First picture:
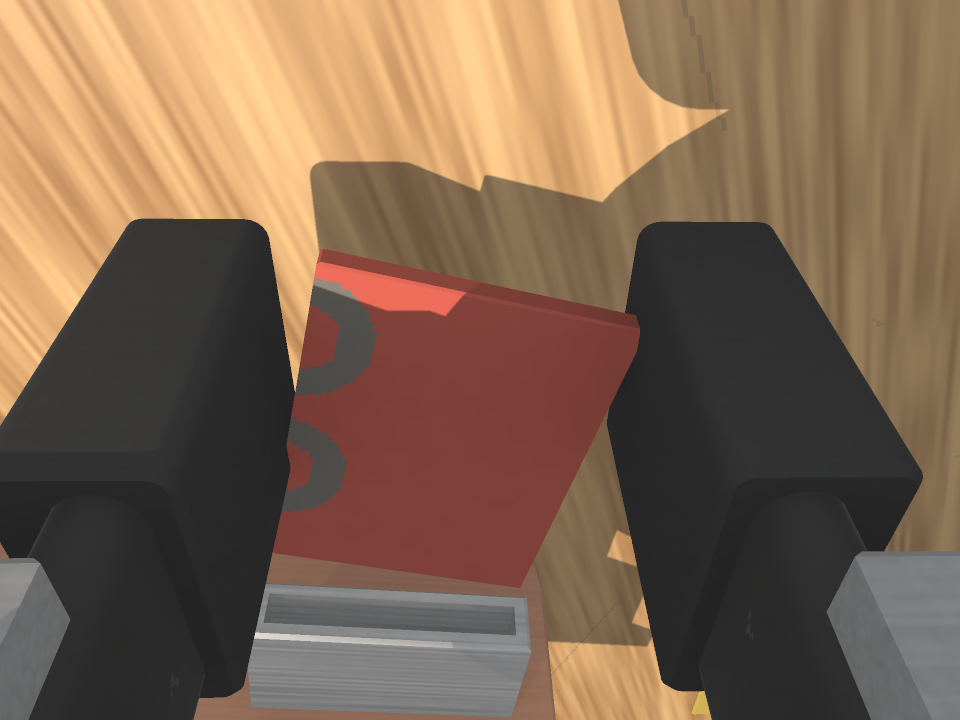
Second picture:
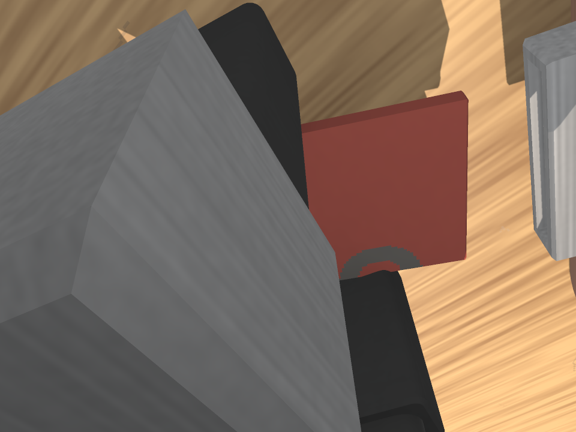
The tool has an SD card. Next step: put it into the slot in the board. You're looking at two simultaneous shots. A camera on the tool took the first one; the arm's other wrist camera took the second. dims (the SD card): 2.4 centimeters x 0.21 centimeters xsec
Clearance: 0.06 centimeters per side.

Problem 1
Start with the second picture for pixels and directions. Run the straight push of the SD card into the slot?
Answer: No. Swing the SD card's back end 6 degrees down in the image and 5 degrees away from the camera, pivoting on its leading end. Then guide it straight in.
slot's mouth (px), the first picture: (392, 614)
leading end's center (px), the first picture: (398, 562)
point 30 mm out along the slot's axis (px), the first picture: (416, 394)
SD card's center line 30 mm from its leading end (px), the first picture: (480, 312)
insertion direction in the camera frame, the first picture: [-0.13, 0.77, 0.62]
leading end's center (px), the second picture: (465, 184)
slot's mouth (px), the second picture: (538, 162)
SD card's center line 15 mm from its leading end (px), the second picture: (342, 207)
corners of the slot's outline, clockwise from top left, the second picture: (527, 58), (541, 71), (547, 246), (536, 229)
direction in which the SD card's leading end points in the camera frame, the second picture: [0.97, -0.18, -0.13]
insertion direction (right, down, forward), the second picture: [0.94, -0.28, -0.21]
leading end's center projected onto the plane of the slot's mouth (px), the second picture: (538, 162)
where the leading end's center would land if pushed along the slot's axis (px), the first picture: (392, 614)

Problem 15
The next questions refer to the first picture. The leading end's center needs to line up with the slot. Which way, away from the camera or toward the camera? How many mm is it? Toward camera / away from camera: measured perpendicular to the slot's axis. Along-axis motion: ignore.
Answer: 0.0 mm
